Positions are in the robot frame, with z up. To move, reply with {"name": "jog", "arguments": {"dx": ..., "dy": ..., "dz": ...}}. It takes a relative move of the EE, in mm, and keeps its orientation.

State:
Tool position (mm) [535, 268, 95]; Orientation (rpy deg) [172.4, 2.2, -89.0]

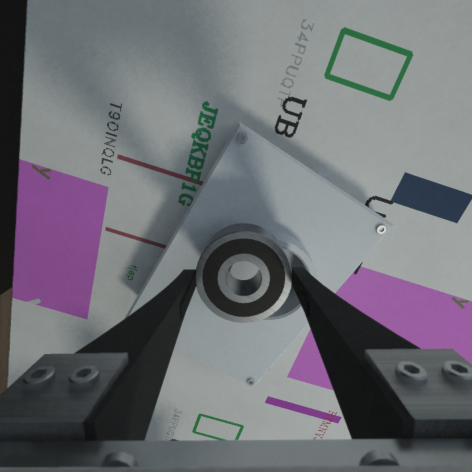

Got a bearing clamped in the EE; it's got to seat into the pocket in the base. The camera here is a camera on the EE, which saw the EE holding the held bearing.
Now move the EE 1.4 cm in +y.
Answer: {"name": "jog", "arguments": {"dx": 0, "dy": 14, "dz": 0}}
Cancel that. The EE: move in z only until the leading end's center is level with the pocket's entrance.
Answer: {"name": "jog", "arguments": {"dx": 0, "dy": 0, "dz": -4}}
